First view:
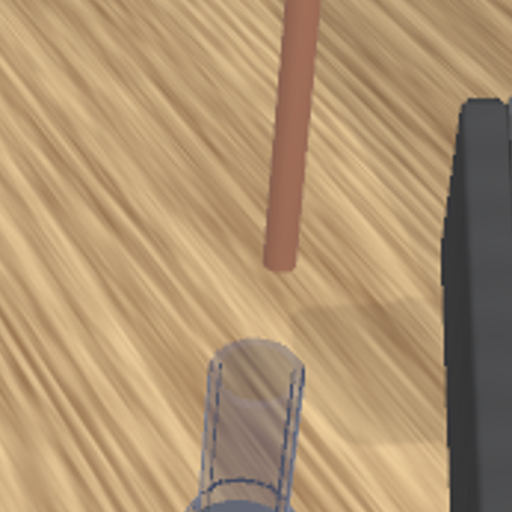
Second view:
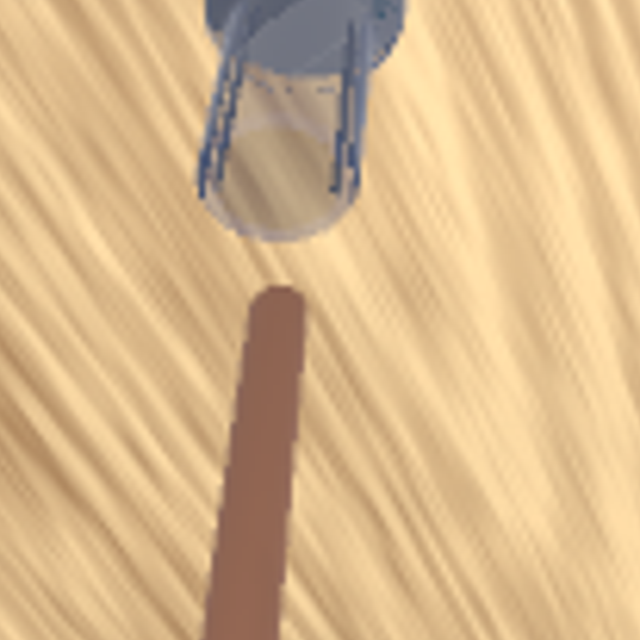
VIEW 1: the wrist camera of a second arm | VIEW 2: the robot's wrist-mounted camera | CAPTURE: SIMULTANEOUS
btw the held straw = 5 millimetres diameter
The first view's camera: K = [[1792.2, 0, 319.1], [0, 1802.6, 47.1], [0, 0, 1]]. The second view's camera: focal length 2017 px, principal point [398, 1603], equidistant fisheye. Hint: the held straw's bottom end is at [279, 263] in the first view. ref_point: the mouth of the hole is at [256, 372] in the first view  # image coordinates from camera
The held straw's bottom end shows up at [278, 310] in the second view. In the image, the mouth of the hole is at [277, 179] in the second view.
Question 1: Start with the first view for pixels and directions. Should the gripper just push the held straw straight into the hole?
No. Swing the held straw's rear end 11.2° toward the viewer, pivoting on its tip. Then guide it straight in.
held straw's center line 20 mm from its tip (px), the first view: [290, 142]
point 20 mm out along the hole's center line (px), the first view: [266, 276]
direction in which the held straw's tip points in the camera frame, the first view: [-0.09, 0.91, 0.40]
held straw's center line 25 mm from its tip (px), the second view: [263, 437]
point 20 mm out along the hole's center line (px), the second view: [260, 291]
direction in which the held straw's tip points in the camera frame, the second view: [0.00, -0.87, 0.50]
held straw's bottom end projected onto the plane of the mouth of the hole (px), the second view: [296, 181]
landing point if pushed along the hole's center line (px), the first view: [268, 373]

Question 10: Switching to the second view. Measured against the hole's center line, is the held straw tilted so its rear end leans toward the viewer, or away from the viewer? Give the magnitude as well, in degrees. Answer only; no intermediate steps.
11.3° toward

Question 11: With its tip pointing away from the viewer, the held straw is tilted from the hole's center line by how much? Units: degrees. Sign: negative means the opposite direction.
+11.3
